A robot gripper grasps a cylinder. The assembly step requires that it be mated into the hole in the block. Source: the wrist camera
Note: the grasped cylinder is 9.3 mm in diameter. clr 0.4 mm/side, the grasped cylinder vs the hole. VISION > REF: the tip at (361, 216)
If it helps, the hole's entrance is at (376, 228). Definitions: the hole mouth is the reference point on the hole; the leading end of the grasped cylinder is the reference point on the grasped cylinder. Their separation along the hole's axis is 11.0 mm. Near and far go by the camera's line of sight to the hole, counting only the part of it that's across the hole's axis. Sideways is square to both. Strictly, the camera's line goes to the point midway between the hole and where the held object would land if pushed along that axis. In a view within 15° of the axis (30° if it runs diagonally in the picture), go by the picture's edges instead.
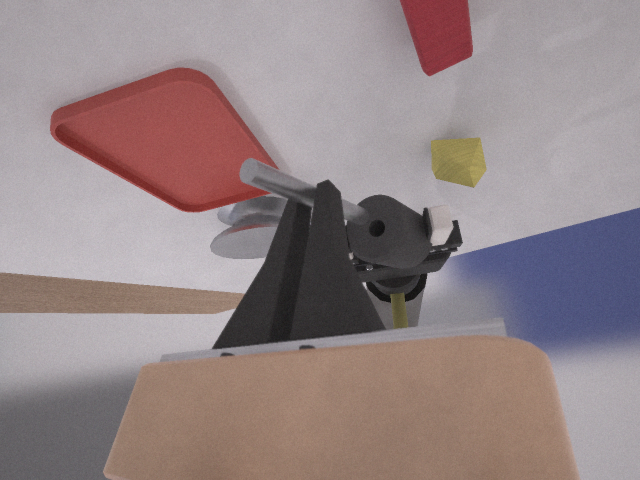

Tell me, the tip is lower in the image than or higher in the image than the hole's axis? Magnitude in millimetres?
higher, 2.8 mm
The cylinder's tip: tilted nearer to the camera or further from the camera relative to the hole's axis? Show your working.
Tip at (361, 216)
50 mm back along its center line: (304, 193)
If it were straight, that would be at (306, 193)
The difference has a component of 2.5 px further from the camera
At about 1.77 px/mm, that's 2.5 / 1.77 = 1.4 mm
Its tail end leans asin(1.4 / 50) = 2° that way, so its tip points nearer to the camera
=> nearer
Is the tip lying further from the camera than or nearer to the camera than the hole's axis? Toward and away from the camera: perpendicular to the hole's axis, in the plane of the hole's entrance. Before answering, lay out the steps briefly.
Tip at (361, 216), hole at (376, 228)
Gap along the axis ≈ 11.0 mm
Pushed straight in, it lands at (370, 220)
Its miss has a component of 8.7 px further from the camera
Scale that way ≈ 1.56 px/mm
Offset = 8.7 / 1.56 = 5.6 mm
=> further
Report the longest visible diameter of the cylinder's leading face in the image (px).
17 px
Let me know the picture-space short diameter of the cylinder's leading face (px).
14 px
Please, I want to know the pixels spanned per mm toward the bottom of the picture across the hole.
1.8
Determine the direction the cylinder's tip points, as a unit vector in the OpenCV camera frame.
[0.59, 0.15, 0.79]
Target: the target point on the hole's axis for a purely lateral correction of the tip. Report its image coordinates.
(367, 224)
